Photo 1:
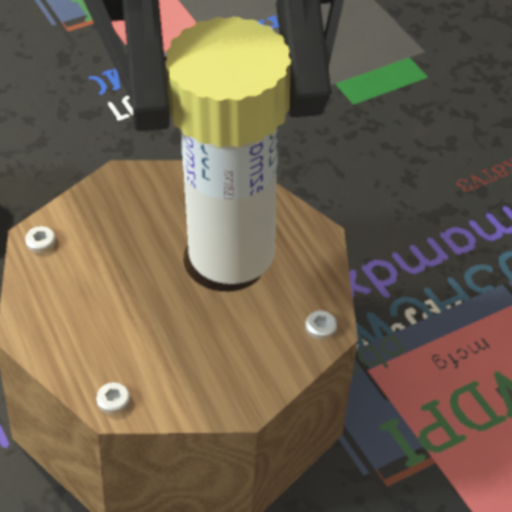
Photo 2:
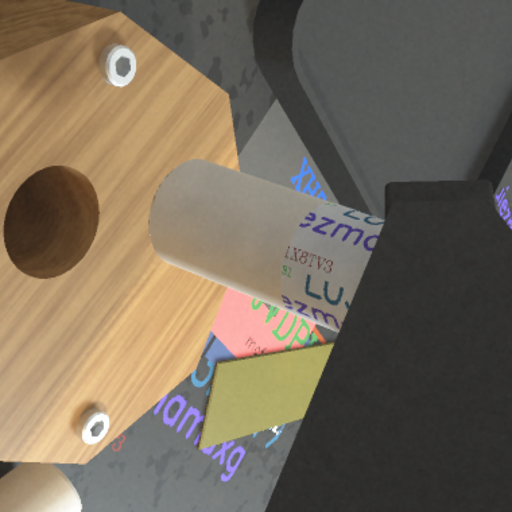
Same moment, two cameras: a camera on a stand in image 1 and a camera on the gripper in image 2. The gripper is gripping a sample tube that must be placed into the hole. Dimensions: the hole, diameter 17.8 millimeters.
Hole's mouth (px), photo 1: (225, 258)
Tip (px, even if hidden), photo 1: (232, 253)
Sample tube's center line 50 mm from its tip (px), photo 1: (227, 58)
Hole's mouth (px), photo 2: (54, 222)
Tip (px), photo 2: (183, 210)
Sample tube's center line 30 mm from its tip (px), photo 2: (347, 271)
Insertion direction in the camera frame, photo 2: [-0.85, -0.30, 0.43]
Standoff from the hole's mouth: 15.7 mm
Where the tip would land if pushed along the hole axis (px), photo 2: (110, 186)
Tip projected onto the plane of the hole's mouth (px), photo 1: (229, 303)

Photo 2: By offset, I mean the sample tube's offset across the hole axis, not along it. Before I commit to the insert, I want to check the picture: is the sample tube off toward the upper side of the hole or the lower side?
It's off toward the upper side in the picture.

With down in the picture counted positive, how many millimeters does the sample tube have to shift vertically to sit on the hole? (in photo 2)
8.4 mm

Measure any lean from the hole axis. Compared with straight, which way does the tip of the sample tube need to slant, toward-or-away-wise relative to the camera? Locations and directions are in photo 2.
Away from the camera

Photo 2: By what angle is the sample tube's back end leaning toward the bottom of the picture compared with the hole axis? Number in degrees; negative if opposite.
+1

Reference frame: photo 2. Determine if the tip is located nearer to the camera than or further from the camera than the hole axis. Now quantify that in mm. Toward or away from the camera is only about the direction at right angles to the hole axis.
Further, 8.5 mm

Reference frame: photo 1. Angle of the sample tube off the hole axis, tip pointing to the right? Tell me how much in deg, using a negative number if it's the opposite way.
+2

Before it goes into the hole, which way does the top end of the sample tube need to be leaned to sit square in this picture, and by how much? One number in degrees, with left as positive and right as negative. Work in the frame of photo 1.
-2°
